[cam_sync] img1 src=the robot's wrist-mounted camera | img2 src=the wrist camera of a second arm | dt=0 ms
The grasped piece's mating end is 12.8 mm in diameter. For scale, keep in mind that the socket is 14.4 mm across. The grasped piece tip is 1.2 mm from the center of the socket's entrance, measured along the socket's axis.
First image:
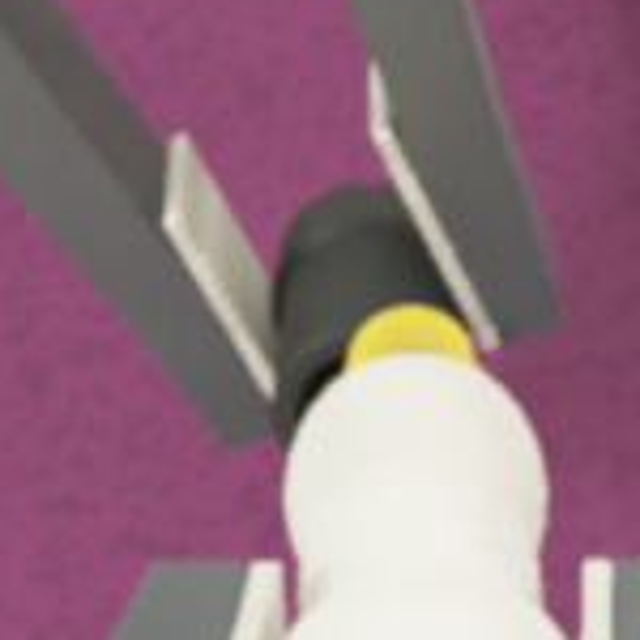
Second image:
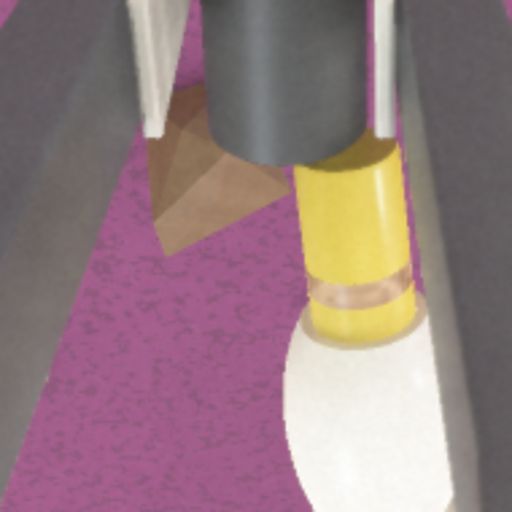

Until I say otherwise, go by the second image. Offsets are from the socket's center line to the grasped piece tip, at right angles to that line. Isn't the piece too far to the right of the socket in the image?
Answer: Yes

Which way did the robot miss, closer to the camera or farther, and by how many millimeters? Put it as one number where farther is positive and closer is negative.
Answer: -4.3 mm

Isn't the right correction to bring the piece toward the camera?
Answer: No

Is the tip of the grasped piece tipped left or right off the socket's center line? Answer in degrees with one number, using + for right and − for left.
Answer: -5

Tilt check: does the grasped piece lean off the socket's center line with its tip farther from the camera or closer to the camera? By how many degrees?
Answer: Farther, 9 degrees

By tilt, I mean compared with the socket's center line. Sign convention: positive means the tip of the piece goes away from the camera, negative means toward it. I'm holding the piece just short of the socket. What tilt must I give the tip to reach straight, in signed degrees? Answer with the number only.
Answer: -9
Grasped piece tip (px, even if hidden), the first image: [411, 366]
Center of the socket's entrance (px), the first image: [365, 414]
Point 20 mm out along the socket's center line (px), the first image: [359, 516]
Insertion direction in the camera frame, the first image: [-0.07, -0.54, 0.84]
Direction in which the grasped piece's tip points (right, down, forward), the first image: [-0.10, -0.38, 0.92]
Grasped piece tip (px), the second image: [345, 148]
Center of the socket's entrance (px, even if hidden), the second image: [288, 121]
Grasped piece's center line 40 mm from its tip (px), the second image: [378, 438]
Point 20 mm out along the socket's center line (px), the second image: [293, 255]
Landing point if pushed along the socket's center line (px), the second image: [345, 139]
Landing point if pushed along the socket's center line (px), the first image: [411, 360]
